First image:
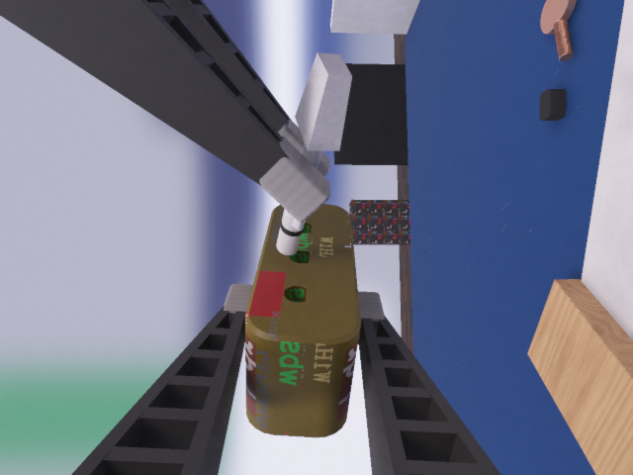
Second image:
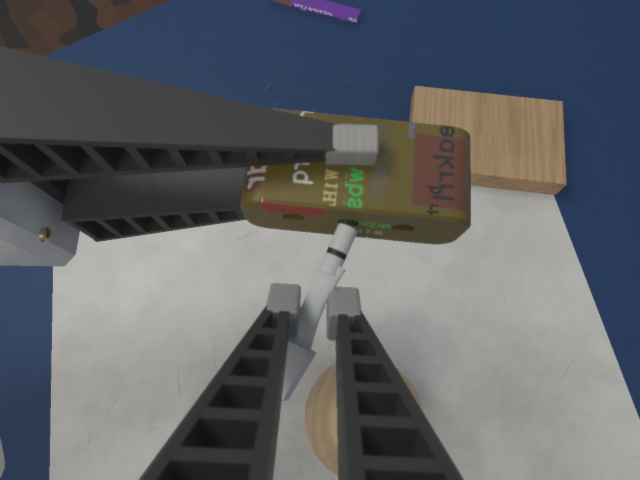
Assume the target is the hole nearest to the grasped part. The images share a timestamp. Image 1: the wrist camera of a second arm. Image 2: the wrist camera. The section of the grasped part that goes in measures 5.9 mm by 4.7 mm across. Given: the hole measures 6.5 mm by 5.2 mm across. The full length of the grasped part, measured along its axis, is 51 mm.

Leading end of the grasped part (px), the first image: (287, 247)
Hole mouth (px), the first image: (301, 256)
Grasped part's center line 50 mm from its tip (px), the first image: (332, 69)
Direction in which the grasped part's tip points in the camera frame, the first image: [-0.22, 0.65, 0.73]
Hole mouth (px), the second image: (348, 222)
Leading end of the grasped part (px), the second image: (348, 227)
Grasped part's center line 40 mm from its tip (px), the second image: (290, 356)
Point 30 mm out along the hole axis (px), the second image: (340, 323)
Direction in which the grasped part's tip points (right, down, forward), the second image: [0.41, -0.91, 0.12]
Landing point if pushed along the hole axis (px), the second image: (349, 218)
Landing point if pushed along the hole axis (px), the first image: (287, 256)

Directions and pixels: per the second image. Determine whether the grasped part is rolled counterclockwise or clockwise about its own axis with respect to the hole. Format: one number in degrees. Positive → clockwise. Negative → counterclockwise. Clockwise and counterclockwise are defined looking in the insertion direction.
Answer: -19

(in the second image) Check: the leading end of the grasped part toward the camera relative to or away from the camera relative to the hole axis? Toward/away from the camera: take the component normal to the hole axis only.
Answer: Toward

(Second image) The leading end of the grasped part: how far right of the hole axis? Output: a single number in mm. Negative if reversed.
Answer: 0.1

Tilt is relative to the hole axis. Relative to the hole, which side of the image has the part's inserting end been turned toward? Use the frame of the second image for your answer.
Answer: Right

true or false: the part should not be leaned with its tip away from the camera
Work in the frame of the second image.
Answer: false

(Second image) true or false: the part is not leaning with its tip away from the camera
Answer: true
